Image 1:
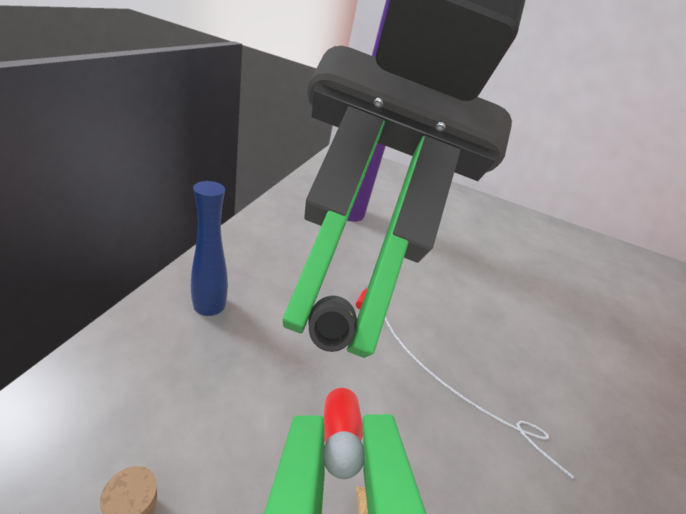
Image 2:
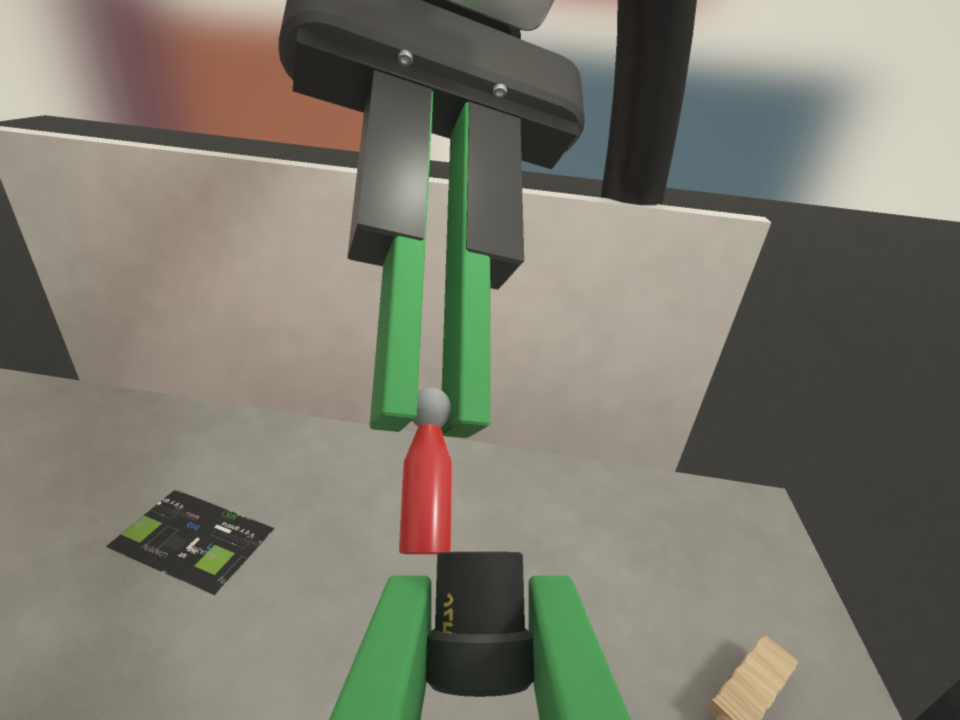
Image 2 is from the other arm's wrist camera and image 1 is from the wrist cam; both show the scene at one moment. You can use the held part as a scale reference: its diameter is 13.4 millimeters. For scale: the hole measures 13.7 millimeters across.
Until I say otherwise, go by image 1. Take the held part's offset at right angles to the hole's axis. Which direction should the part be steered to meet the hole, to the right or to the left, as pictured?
It should be steered to the left.

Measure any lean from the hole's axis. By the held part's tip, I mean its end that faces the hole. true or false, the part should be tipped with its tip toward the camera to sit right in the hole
true

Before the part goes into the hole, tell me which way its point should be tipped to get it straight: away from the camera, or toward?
Toward

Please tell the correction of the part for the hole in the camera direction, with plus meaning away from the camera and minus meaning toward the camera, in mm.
-29.2 mm

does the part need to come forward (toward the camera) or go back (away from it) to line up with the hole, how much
forward, 29.2 mm
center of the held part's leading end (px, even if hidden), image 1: (341, 404)
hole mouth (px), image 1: (331, 329)
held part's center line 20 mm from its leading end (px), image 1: (342, 426)
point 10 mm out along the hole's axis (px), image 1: (331, 334)
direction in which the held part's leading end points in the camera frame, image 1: [-0.02, 0.03, 1.00]
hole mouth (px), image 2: (479, 552)
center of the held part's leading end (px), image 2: (424, 553)
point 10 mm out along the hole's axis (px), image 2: (479, 503)
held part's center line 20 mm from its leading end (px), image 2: (427, 474)
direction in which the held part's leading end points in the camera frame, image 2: [0.00, 0.94, -0.34]
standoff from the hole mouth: 0.0003 m
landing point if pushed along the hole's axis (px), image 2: (424, 555)
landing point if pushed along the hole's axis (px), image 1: (341, 404)
